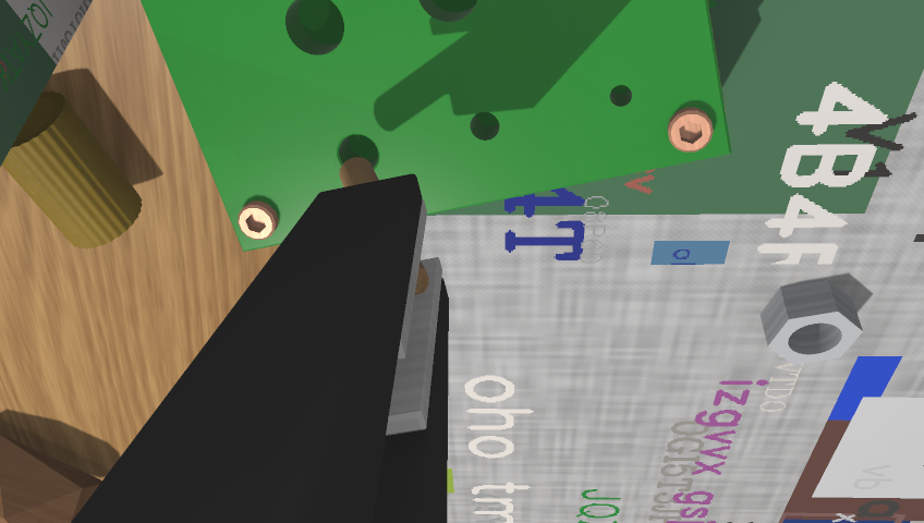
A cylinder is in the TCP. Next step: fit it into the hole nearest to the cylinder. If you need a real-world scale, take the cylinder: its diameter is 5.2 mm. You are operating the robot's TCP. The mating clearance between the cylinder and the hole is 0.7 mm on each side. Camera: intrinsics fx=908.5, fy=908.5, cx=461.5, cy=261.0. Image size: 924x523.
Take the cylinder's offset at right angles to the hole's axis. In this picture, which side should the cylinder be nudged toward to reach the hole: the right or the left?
It should be nudged toward the left.
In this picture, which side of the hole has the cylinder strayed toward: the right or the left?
It has strayed toward the right.
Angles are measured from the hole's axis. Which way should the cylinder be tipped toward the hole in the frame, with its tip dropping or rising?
dropping
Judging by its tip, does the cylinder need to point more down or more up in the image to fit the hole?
down
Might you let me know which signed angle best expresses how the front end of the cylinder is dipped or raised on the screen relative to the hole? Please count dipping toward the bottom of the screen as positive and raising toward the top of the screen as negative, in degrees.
-6°
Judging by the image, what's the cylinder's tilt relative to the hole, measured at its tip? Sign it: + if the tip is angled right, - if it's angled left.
-26°
